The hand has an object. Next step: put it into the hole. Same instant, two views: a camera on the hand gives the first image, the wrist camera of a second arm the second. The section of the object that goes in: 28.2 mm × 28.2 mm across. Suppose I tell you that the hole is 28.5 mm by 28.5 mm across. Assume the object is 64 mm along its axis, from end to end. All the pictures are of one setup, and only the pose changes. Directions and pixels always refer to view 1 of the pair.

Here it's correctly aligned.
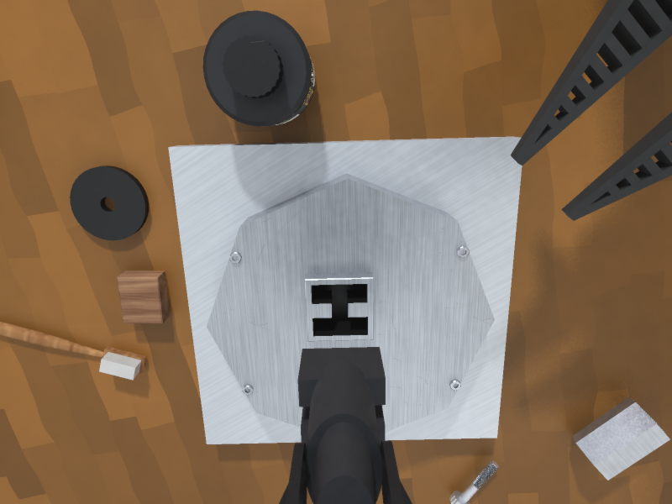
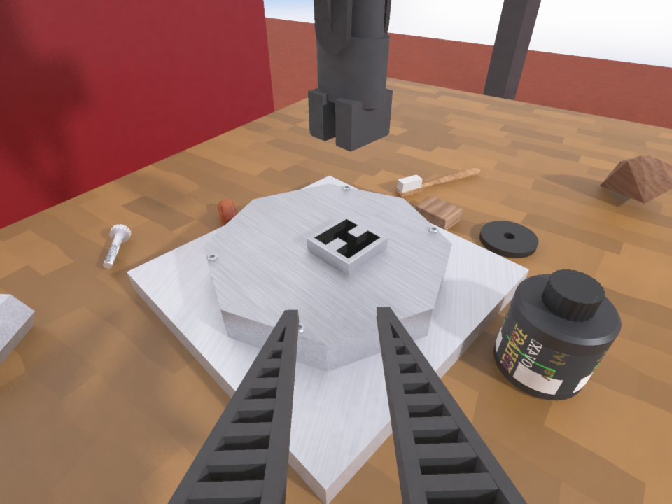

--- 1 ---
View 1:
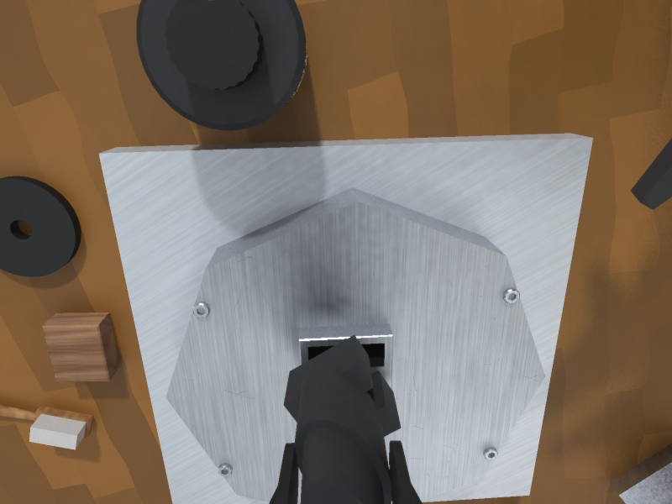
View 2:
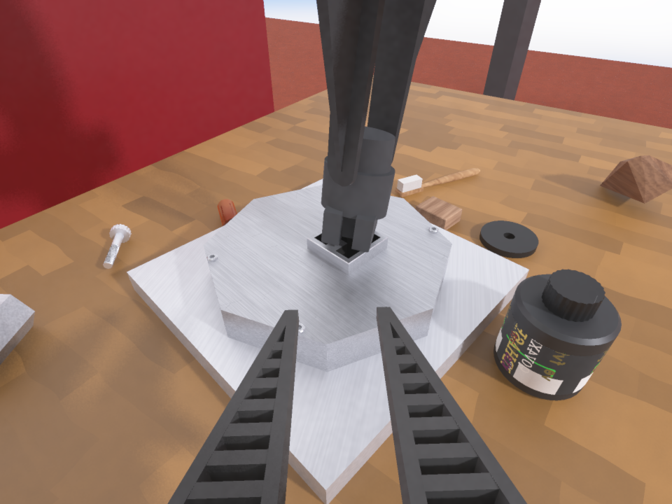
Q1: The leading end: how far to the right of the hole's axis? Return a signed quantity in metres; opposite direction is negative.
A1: -0.002

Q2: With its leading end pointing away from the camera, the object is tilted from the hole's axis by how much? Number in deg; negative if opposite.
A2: 4.7

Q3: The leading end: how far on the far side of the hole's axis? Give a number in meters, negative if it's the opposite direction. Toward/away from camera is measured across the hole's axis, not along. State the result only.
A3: 0.000

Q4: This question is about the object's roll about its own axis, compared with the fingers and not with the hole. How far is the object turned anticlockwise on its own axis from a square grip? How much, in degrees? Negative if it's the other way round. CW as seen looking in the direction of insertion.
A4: 30.6

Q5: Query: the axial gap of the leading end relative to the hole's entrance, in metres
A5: 0.001
